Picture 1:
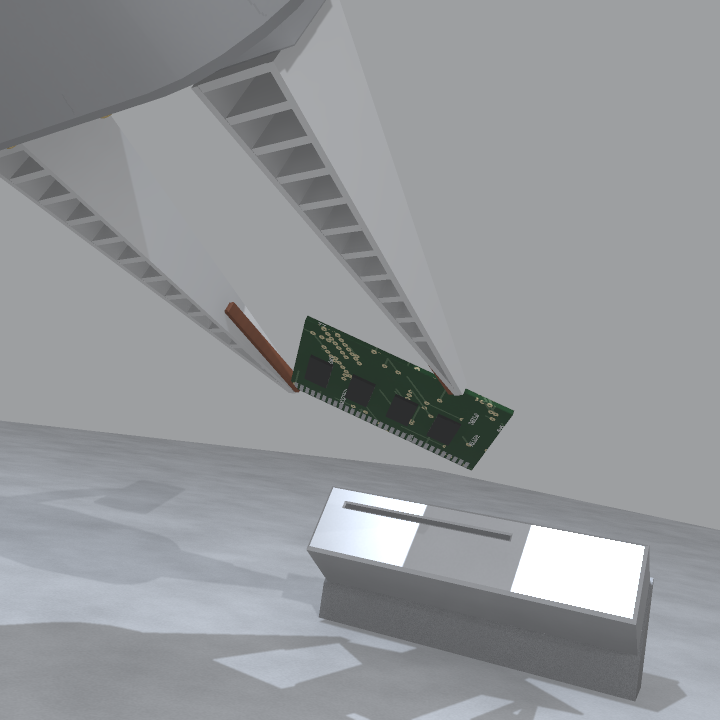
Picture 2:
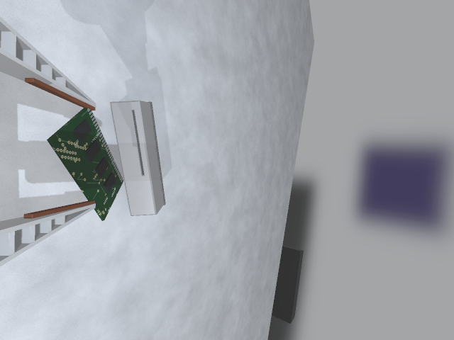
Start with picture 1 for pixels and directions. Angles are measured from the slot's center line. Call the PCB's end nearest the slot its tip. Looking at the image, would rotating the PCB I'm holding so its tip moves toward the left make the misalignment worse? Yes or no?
Yes
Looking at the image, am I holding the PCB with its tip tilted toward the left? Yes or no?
Yes
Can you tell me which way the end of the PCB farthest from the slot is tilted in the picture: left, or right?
Right
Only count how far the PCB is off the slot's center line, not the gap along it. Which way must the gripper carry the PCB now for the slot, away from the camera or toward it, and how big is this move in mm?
Toward the camera, 4 mm.
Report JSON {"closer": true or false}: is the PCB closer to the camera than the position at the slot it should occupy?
{"closer": false}
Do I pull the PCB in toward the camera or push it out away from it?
Pull it in toward the camera, 4 mm.
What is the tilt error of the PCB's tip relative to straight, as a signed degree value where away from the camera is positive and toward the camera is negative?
+17°
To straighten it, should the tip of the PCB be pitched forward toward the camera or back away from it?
The tip should be pitched forward toward the camera.
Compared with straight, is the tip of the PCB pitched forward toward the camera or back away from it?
The tip is pitched back away from the camera.
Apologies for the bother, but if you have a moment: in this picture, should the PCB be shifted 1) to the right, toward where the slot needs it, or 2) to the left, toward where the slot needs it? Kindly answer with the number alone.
1
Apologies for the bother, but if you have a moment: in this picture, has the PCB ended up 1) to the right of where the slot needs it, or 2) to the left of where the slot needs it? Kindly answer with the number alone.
2
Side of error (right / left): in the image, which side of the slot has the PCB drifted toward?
Left
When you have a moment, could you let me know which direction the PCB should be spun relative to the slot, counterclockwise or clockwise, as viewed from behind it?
Counterclockwise
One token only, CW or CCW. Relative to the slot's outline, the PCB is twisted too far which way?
CW
